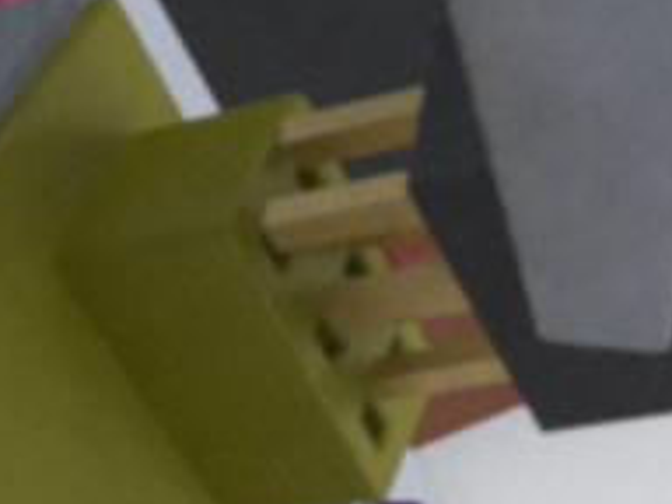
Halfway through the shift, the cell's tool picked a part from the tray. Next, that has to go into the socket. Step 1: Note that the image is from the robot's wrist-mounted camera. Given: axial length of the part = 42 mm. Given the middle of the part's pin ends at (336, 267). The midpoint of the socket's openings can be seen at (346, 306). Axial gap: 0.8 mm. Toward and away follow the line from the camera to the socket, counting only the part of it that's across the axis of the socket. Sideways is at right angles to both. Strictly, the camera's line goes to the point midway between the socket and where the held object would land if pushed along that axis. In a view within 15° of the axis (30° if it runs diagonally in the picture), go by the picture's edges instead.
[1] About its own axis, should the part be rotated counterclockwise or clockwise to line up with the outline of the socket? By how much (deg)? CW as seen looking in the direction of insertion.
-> 12.0 degrees clockwise
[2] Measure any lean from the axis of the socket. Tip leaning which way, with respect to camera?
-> Toward the camera.
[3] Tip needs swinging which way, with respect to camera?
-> Away from the camera.
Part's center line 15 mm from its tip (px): (455, 244)
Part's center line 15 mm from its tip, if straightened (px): (452, 244)
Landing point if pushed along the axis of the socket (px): (330, 269)
